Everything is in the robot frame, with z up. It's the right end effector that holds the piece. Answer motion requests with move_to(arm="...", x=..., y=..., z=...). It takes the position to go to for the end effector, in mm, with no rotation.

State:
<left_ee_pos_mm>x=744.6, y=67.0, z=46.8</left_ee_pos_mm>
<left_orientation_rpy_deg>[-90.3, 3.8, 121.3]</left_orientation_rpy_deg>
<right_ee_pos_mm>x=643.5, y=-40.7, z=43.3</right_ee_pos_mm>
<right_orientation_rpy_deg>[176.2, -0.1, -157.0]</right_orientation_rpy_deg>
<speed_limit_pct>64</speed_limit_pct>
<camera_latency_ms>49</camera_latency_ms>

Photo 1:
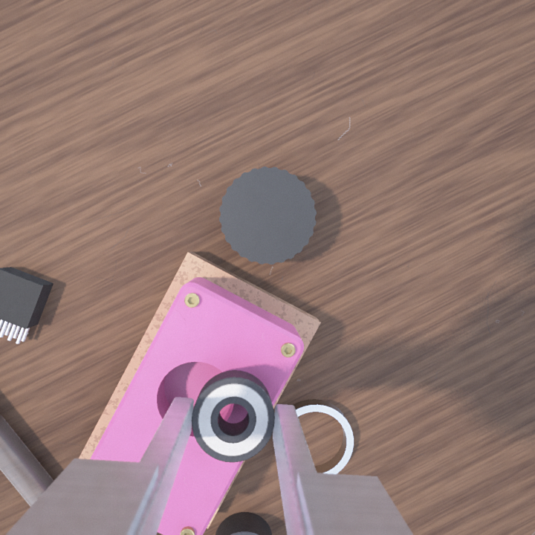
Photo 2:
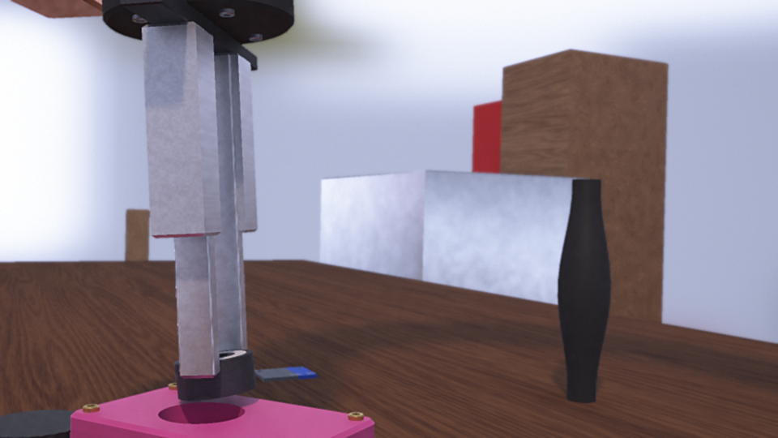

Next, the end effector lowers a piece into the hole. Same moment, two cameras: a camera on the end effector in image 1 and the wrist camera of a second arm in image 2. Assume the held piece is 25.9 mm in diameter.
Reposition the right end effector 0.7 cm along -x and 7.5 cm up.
move_to(arm="right", x=636.5, y=-40.7, z=118.3)
